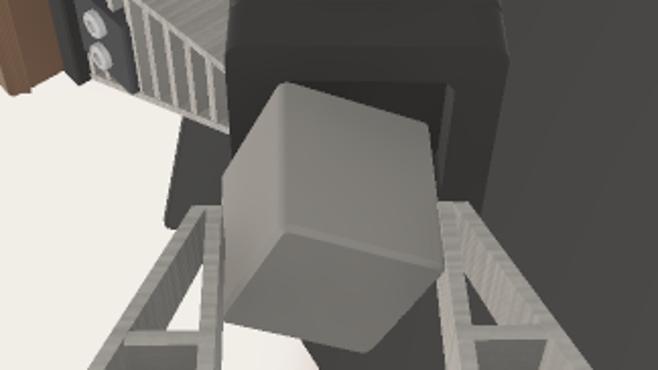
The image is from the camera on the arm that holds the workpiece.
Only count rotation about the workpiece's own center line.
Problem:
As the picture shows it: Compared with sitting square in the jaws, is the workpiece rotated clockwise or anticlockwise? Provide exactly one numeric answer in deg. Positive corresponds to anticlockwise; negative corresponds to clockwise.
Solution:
-24
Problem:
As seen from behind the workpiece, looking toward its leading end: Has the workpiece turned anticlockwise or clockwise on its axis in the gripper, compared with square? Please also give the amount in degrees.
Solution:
24° clockwise
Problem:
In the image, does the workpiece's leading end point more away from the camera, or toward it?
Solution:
away
